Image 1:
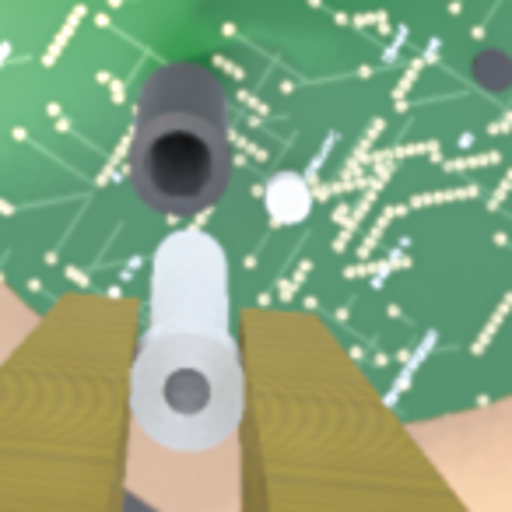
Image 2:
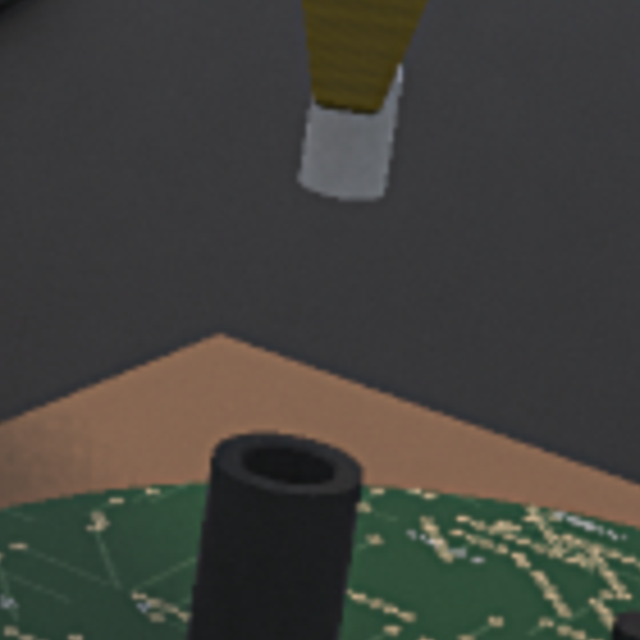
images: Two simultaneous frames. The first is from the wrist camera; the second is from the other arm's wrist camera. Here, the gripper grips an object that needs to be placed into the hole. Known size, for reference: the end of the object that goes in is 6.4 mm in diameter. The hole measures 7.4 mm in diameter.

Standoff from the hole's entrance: 23 mm
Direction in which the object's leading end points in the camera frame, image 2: [-0.14, 0.98, 0.17]
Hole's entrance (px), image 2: [288, 463]
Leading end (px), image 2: [342, 185]
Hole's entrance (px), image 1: [179, 164]
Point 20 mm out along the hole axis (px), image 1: [174, 259]
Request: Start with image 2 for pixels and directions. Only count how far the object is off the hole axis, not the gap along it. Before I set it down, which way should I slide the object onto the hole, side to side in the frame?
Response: Left
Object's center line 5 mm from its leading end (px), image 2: [351, 120]
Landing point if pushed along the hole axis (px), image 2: [299, 472]
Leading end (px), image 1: [190, 266]
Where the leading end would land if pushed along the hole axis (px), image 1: [192, 157]
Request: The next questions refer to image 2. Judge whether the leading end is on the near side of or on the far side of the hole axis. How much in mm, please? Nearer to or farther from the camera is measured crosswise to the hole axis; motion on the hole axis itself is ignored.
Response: Near side, 1 mm
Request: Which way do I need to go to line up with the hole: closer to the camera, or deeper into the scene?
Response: Deeper into the scene.
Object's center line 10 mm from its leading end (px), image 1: [188, 332]
